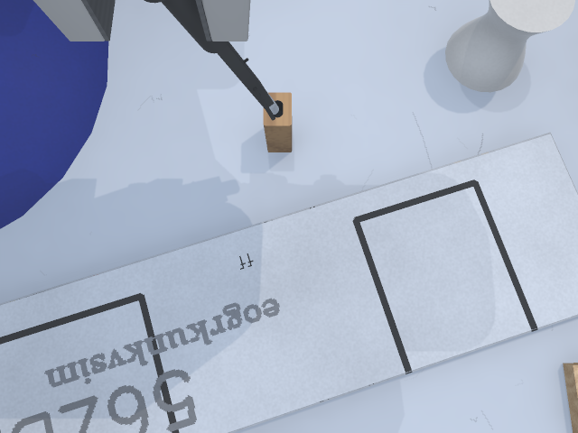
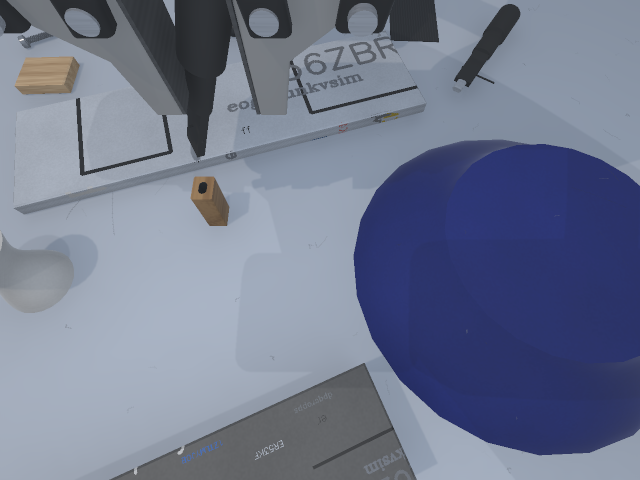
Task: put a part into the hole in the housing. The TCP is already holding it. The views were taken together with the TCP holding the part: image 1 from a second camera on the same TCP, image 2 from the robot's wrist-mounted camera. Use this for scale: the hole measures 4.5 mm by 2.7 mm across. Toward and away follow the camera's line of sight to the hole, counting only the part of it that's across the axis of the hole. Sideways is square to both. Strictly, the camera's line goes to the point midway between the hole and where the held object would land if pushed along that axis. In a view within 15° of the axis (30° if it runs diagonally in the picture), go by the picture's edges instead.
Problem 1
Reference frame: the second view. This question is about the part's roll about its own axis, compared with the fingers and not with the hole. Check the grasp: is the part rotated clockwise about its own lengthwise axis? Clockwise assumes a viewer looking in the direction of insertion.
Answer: no
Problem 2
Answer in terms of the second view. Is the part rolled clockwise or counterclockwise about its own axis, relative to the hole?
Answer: counterclockwise
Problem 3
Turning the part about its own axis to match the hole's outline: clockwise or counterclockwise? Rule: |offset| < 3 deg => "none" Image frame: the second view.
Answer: clockwise
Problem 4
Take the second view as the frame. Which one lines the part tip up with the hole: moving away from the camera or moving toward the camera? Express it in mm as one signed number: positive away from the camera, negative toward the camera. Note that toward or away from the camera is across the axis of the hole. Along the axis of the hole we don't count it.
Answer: -4
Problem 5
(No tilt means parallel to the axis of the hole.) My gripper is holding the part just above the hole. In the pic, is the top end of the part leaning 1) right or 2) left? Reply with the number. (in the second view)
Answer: 1
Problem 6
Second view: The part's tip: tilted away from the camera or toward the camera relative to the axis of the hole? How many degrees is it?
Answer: 16 deg away
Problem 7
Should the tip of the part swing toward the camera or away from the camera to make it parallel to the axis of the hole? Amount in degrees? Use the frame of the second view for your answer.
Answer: 16 deg toward
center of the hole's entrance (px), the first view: (277, 108)
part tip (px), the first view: (272, 107)
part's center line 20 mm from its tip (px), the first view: (232, 58)
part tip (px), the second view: (195, 155)
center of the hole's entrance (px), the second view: (202, 187)
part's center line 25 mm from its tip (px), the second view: (198, 107)
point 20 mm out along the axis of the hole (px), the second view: (181, 151)
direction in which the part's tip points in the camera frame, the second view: [-0.35, 0.27, 0.90]
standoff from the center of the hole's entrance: 12 mm
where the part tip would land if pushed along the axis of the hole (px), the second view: (206, 175)
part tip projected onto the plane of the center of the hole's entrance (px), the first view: (274, 126)
